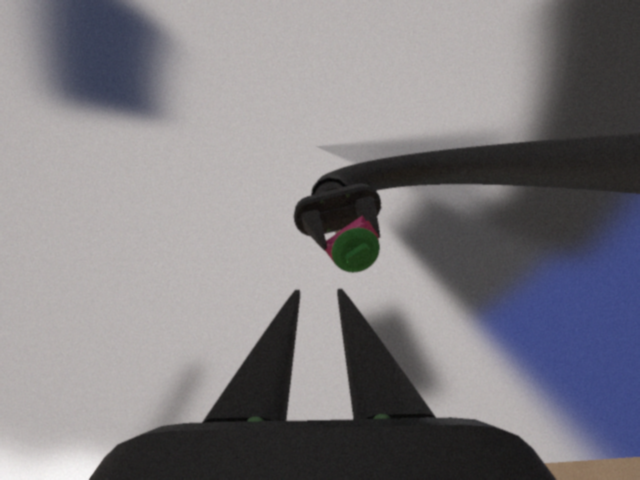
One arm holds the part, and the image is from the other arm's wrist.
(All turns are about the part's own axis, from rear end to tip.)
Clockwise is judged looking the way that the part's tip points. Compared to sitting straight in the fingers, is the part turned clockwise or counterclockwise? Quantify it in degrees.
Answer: 22° clockwise
